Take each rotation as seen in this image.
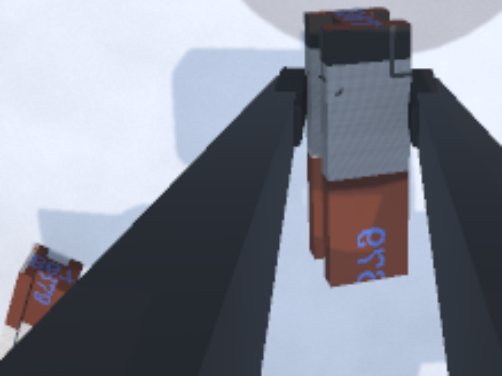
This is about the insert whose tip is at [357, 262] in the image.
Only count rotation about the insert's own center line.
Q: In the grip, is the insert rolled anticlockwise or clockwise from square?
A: Anticlockwise
